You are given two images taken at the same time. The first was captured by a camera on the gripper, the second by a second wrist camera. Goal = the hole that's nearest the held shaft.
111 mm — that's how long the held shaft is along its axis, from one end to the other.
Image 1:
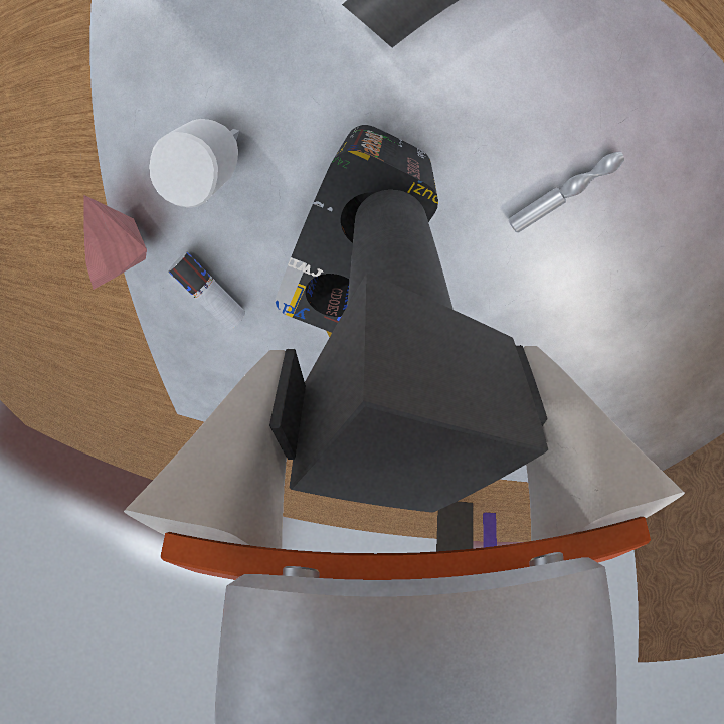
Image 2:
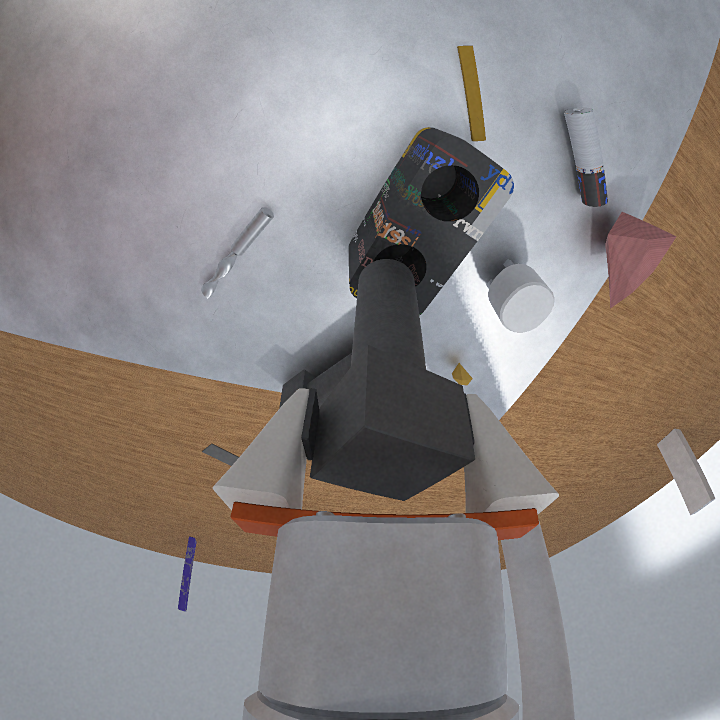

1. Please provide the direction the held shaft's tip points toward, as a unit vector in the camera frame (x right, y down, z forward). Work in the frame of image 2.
[0.05, -0.71, 0.70]

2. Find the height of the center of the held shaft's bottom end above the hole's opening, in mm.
7.9 mm

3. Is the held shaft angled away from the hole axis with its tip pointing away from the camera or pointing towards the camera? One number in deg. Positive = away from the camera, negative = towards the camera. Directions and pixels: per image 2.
-1

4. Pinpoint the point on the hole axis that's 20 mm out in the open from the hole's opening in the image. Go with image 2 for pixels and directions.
[404, 287]

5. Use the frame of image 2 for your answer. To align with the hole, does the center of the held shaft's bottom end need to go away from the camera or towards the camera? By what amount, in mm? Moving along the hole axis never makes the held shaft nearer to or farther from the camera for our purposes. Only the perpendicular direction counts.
towards, 2.4 mm

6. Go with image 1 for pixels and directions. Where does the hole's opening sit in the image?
[374, 223]

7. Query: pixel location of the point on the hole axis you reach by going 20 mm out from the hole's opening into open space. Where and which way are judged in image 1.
[370, 245]

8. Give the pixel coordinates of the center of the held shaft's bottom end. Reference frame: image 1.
[391, 222]

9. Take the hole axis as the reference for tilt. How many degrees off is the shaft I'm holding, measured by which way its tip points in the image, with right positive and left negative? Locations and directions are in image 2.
5°

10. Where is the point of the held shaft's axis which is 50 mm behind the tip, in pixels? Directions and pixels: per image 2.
[387, 345]

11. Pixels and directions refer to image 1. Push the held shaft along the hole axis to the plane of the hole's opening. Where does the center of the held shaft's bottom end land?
[391, 214]

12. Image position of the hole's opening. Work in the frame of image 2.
[399, 269]

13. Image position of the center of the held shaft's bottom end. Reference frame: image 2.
[386, 283]

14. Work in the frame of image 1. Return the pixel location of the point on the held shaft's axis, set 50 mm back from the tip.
[397, 291]

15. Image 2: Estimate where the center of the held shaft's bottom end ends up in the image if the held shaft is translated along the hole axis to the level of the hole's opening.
[385, 276]

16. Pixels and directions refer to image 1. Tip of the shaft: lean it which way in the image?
Right

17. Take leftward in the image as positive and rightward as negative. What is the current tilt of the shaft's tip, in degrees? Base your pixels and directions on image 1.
5°

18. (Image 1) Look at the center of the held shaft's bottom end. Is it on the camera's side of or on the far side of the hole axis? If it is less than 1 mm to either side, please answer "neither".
camera's side

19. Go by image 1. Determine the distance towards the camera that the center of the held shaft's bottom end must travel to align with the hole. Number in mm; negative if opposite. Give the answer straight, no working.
-5.6
